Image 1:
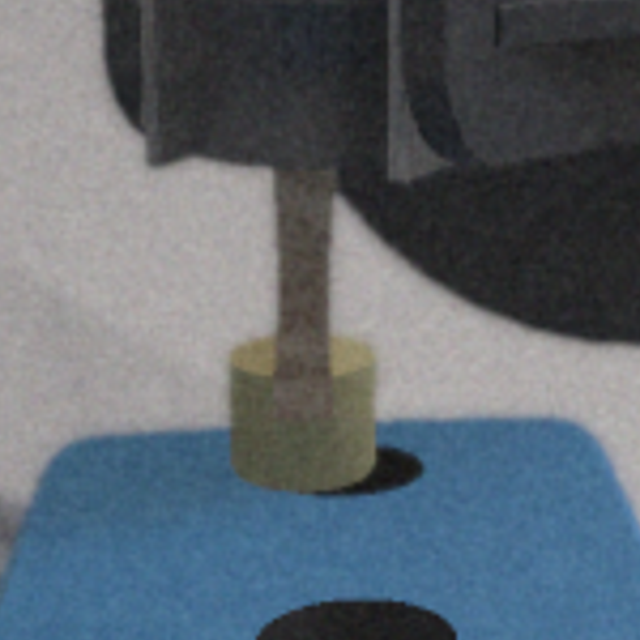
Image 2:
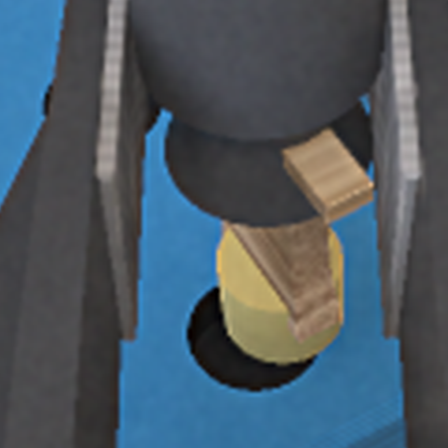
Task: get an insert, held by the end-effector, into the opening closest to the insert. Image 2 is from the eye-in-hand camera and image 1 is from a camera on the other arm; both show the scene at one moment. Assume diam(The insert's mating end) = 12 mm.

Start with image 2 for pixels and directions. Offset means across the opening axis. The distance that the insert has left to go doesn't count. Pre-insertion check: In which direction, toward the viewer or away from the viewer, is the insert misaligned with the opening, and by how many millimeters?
Away from the viewer, 1.8 mm
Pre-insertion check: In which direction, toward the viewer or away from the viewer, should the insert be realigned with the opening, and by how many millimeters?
Toward the viewer, 1.8 mm
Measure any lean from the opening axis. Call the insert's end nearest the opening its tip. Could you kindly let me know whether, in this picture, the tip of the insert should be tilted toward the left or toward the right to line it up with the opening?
The tip should be tilted toward the left.
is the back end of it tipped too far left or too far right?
left
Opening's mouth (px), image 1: [344, 469]
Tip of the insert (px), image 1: [302, 465]
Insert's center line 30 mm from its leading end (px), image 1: [305, 110]
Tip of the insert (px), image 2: [284, 314]
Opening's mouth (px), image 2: [254, 332]
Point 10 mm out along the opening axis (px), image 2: [253, 277]
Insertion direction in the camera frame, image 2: [-0.07, 0.65, 0.76]
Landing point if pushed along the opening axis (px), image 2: [284, 316]
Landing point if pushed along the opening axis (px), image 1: [302, 471]
